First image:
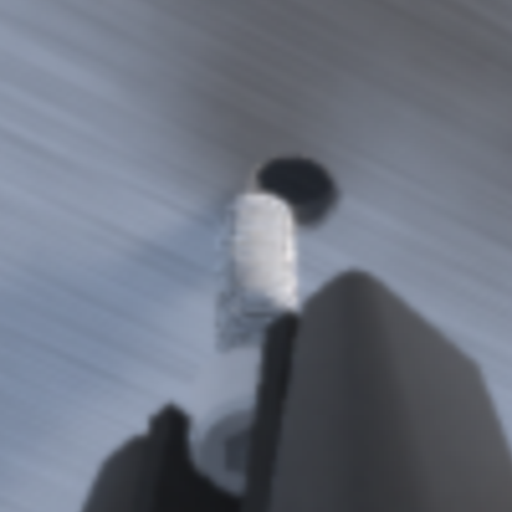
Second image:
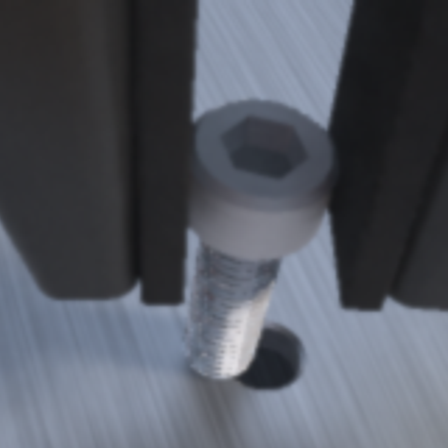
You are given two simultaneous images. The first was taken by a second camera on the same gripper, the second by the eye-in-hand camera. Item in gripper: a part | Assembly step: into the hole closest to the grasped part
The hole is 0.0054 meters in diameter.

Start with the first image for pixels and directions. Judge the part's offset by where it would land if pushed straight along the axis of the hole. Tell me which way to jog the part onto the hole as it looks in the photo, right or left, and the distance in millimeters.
Right, 2 millimeters

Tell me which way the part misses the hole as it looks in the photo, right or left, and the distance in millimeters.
Left, 2 millimeters

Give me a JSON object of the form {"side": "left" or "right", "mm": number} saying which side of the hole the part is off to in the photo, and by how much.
{"side": "left", "mm": 2}

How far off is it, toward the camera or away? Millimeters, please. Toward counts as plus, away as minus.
-2 mm

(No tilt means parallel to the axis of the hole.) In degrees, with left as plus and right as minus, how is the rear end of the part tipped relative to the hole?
-6°

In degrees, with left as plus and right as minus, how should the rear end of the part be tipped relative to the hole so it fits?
+6°
